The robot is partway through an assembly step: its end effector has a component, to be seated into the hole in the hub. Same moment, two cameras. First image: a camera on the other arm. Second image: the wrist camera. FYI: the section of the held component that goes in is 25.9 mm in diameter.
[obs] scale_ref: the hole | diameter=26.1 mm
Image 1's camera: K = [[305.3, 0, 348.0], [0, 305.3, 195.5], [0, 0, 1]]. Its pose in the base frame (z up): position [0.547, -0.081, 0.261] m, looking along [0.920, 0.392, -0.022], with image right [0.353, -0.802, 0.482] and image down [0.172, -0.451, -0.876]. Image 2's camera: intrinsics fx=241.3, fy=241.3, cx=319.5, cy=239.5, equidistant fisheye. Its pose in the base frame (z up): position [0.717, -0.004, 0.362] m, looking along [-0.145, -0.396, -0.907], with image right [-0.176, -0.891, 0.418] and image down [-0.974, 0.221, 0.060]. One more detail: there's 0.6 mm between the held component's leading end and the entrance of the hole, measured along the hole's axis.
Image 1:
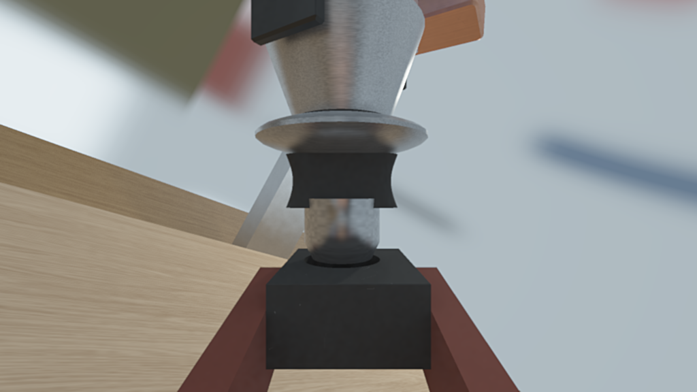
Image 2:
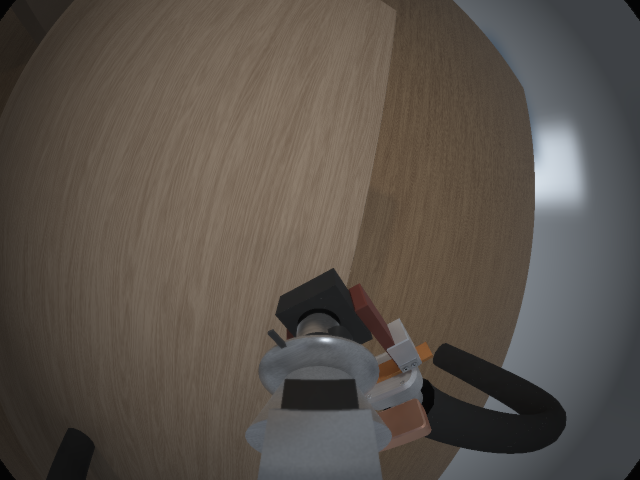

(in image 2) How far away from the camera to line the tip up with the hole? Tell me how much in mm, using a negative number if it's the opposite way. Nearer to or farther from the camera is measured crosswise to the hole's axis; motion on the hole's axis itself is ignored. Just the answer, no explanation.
0.0
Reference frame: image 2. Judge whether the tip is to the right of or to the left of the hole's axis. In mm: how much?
0.0 mm
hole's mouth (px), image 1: x=342, y=258
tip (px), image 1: x=342, y=257
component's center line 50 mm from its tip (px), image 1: x=342, y=111
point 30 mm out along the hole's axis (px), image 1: x=342, y=171
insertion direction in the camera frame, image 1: [0.00, 1.00, 0.01]
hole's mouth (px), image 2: x=319, y=325
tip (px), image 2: x=319, y=326
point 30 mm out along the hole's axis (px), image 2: x=318, y=362
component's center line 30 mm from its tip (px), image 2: x=318, y=362
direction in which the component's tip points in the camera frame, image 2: [0.00, -0.33, 0.94]
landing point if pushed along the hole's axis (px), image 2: x=319, y=325
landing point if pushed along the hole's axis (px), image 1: x=342, y=258
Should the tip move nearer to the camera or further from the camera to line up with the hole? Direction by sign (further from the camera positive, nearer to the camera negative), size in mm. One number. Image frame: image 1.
0.0
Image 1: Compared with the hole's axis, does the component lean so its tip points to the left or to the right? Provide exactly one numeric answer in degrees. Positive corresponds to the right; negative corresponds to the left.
0
